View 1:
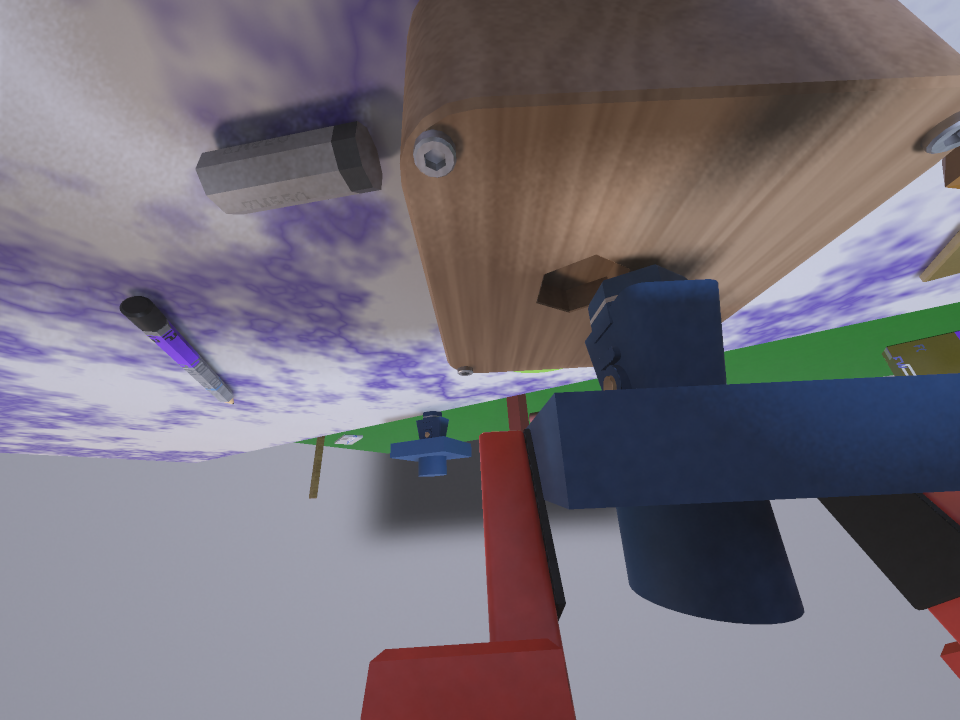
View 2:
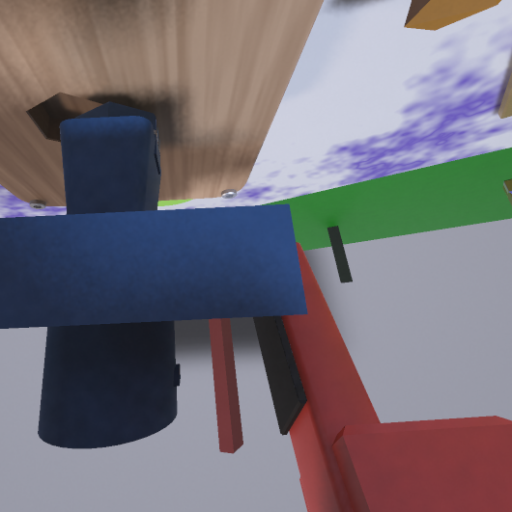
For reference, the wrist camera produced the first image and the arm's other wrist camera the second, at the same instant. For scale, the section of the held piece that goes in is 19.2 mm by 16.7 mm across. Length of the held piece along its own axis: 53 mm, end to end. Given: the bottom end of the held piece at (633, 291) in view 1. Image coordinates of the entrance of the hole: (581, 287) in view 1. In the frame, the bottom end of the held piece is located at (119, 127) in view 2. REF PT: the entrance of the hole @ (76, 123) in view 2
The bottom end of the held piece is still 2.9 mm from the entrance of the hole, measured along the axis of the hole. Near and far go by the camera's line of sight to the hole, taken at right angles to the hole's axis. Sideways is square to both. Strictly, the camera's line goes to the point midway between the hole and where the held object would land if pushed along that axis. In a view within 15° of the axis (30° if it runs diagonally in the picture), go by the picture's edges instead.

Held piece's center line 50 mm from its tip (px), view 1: (699, 568)
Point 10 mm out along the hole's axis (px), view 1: (589, 328)
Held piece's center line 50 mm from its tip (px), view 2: (112, 394)
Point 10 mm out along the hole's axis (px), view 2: (73, 163)
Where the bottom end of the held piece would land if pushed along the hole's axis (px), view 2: (119, 116)
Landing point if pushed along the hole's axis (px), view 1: (630, 279)

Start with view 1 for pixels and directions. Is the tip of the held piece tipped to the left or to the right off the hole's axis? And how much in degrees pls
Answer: Right, 2°

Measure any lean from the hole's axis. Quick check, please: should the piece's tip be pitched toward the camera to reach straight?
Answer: No

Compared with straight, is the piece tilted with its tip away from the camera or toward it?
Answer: It's tilted with its tip toward the camera.

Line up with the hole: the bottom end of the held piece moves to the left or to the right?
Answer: Left
